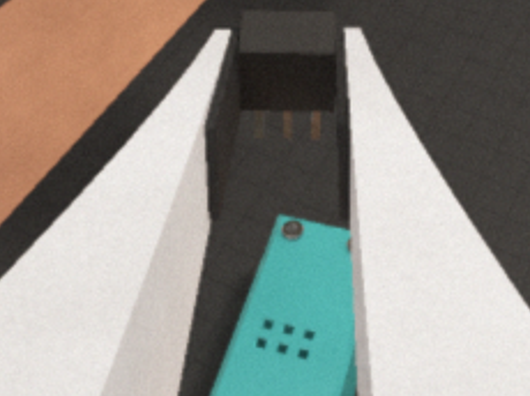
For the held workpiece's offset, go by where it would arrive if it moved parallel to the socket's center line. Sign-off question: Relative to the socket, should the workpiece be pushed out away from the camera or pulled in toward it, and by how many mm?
Out away from the camera, 1 mm
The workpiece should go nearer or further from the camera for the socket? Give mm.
Further, 1 mm.
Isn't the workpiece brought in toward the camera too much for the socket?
Yes
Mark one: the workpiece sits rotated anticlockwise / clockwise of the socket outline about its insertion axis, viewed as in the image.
anticlockwise
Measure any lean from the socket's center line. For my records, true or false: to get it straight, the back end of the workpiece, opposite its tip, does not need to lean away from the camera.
True
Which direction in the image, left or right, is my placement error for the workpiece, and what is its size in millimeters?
Right, 3 mm
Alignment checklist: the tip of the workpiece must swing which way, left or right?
right
